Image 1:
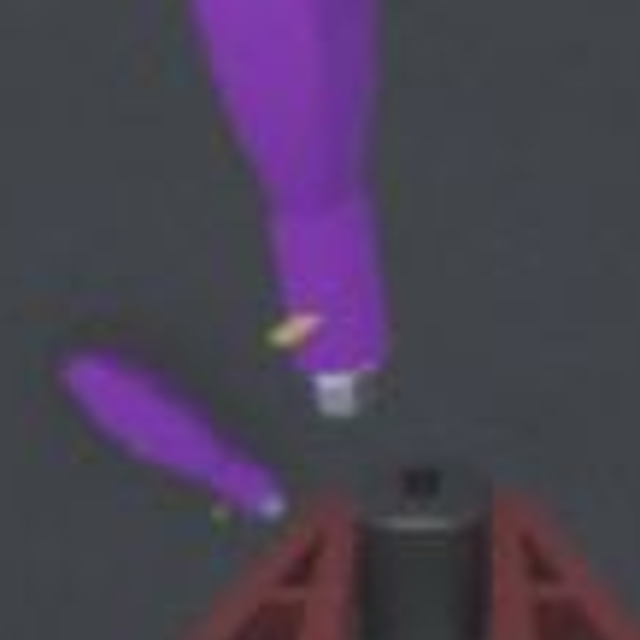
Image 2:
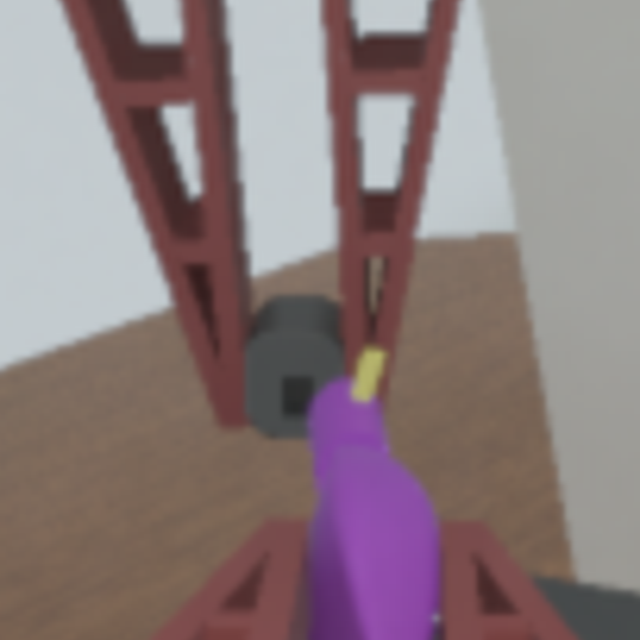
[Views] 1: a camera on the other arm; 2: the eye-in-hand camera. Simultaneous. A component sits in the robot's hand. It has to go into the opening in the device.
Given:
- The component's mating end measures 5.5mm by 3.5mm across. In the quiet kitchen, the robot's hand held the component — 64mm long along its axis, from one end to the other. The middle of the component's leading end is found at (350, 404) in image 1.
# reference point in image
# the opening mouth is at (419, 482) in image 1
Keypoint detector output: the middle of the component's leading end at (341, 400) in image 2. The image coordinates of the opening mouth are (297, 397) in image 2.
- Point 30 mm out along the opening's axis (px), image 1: (412, 197)
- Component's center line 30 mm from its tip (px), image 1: (301, 94)
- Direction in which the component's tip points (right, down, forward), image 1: [0.12, 0.91, 0.39]
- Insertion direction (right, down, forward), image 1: [0.01, 0.89, 0.45]
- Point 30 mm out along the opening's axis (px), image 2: (280, 490)
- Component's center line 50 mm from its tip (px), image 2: (375, 608)
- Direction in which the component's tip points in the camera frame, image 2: [-0.10, -0.49, 0.87]
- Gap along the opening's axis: 10 mm
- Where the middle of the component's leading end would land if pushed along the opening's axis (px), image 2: (344, 372)
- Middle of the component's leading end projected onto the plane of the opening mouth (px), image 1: (354, 496)
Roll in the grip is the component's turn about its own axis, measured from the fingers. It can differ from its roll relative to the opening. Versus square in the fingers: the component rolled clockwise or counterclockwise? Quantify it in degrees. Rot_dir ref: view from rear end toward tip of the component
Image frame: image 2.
Can't tell exactly from this view: somewhere between 25° clockwise and 14° counterclockwise. A closer look or another angle would help.
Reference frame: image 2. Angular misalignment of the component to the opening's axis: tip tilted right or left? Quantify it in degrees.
Left, 7°
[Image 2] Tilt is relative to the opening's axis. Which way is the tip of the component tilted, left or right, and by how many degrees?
Left, 7 degrees
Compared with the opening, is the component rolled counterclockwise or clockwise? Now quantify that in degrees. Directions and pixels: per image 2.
Unclear from this view: probably between 34° clockwise and 5° counterclockwise. I'd look again from closer, or from another side.
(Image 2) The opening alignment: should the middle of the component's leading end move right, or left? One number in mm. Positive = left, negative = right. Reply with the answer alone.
6
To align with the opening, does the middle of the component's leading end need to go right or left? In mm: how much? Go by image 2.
Left, 6 mm
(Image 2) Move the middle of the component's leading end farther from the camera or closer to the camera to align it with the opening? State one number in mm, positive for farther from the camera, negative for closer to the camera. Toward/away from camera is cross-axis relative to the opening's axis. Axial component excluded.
5
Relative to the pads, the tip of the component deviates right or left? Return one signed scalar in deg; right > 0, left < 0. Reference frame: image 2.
-6
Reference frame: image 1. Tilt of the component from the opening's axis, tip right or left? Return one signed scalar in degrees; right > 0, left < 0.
6
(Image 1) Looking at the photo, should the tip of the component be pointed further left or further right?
It should be pointed further left.
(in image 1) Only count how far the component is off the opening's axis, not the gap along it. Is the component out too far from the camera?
No
